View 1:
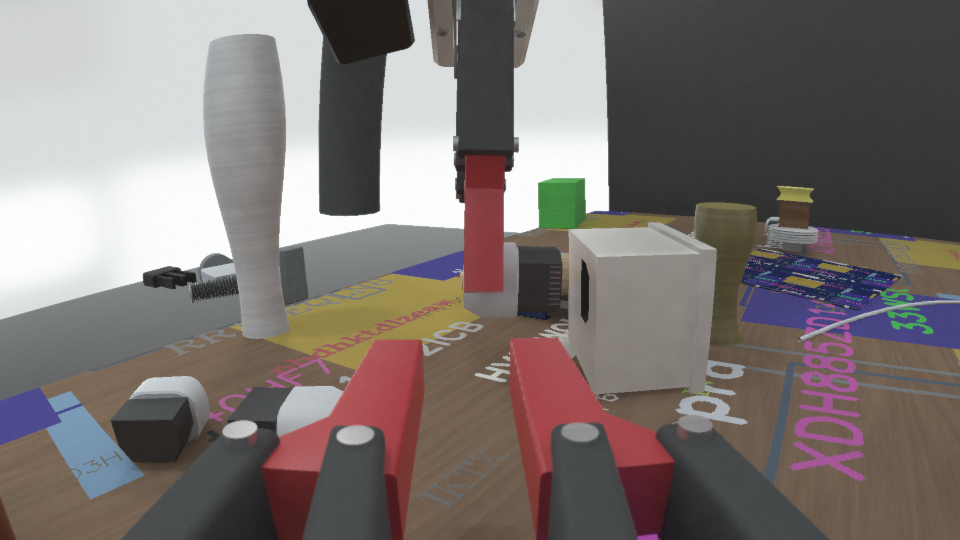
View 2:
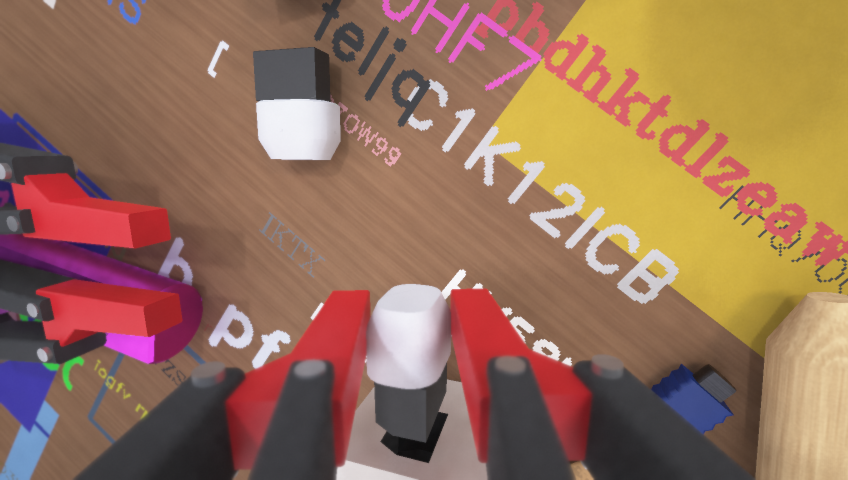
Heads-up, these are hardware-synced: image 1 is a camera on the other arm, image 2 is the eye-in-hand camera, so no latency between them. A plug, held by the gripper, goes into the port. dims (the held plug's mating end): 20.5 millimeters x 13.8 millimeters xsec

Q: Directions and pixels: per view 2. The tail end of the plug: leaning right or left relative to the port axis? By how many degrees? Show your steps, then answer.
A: Leading end at (411, 410)
30 mm back along its center line: (410, 302)
If it were straight, that would be at (415, 300)
The difference has a component of 5.0 px left
At about 4.14 px/mm, that's 5.0 / 4.14 = 1.2 mm
Its tail end leans asin(1.2 / 30) = 2° that way, so its leading end points right
Final answer: left, 2 degrees
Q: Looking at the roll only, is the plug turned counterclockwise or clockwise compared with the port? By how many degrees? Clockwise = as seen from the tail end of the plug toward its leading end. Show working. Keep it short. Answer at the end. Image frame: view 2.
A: Across its leading end, its midline runs from (386, 405) to (437, 415)
Matched to the port, that would run from (386, 405) to (437, 415)
So it's rolled about 0°
Final answer: 0 degrees
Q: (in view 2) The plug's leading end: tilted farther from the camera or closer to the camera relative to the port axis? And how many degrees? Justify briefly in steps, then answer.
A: If it were straight, the plug would be seen about 56° from end-on
It's seen about 53° from end-on
Its tail end leans 56 - 53 = 3° closer to the camera, so its leading end points farther from the camera
Final answer: farther, 3 degrees
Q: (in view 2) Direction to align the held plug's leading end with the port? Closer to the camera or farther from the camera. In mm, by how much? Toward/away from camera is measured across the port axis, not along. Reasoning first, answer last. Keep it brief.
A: View 2: leading end at (411, 410), port at (414, 430)
View 1: leading end at (558, 280), port at (584, 292)
Let g be the gap along the axis, d the offset away from view 2's camera, and s the offset to the right in view 2
s ≈ -1.0 mm
In view 2 it looks 4.7 mm out along the axis: 0.8 g + 0.6 d = 4.7
In view 1 it looks -4.4 mm across the axis (down is positive): 1.0 d + 0.02 s = -4.4
Solving: g = 9.2 mm, d = -4.4 mm
Final answer: farther, 4.4 mm
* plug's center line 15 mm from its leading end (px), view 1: (513, 280)
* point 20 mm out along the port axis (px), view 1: (525, 295)
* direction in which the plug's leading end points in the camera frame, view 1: [1.00, 0.01, 0.04]
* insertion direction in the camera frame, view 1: [1.00, -0.04, 0.00]
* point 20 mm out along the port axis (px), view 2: (417, 363)
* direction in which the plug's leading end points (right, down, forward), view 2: [0.00, 0.97, 0.25]
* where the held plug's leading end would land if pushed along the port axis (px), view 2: (410, 441)
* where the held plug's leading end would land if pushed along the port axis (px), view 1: (584, 279)
